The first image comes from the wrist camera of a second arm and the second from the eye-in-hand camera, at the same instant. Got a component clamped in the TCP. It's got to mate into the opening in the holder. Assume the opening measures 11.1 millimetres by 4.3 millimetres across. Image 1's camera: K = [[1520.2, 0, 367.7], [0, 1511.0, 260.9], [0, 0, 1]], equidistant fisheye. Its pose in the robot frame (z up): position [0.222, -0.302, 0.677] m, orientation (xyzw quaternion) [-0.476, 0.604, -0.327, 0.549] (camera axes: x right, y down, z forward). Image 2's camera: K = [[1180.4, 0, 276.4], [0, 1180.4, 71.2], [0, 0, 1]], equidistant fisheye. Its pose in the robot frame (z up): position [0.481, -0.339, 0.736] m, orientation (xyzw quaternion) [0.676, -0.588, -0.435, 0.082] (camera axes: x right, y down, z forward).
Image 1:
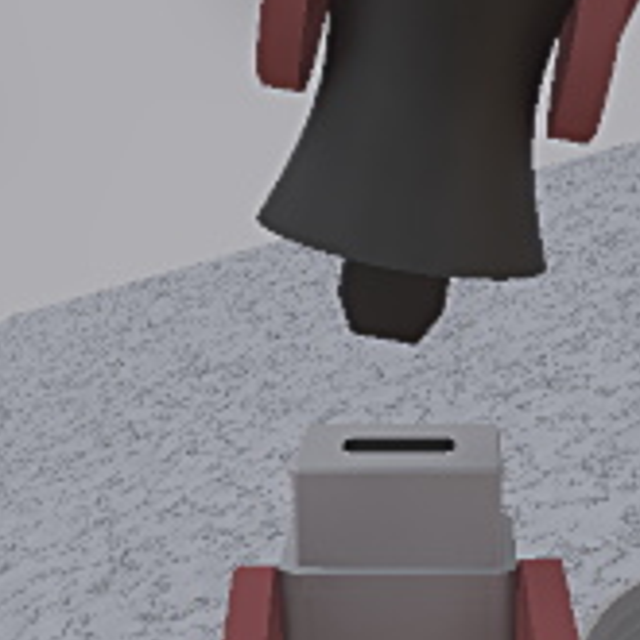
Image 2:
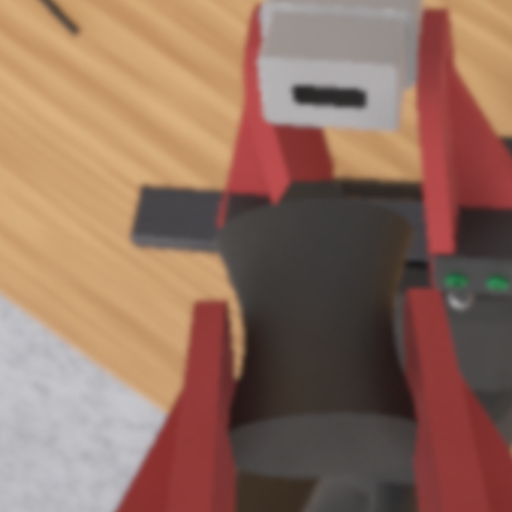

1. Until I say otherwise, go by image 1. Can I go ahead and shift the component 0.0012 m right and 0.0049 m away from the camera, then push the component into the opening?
Not yet. Swing the component's tail end 11° left and 4° away from the camera, pivoting on its tip. Then make that move, and guide it straight in.
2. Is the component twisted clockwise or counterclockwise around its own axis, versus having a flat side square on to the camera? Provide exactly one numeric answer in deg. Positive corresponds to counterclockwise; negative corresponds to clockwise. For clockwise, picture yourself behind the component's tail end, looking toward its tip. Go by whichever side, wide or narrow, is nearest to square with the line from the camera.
-1
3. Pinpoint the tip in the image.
(384, 336)
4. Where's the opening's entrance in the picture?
(398, 445)
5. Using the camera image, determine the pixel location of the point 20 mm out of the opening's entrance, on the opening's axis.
(395, 246)
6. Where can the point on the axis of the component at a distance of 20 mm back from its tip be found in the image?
(422, 128)
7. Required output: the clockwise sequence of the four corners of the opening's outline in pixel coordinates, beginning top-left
(343, 437), (455, 437), (455, 452), (340, 452)
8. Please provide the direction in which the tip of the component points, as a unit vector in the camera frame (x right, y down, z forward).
[-0.16, 0.94, 0.28]
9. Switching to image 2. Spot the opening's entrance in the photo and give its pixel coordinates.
(329, 96)
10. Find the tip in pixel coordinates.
(311, 184)
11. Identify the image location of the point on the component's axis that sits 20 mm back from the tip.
(317, 307)
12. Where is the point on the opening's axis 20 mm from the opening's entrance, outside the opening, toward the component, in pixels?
(308, 203)
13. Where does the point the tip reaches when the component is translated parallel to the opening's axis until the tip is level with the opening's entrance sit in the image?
(324, 120)
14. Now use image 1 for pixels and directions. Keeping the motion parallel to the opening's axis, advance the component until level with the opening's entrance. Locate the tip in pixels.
(386, 462)
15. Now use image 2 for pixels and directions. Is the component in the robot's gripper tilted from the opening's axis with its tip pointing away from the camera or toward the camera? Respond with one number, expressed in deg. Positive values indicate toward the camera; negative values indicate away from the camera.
+2
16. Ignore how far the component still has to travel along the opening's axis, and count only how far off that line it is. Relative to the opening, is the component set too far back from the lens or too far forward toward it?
Too far back from the lens, 5.1 mm.
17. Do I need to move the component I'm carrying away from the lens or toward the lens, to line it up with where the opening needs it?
I need to move it toward the lens.
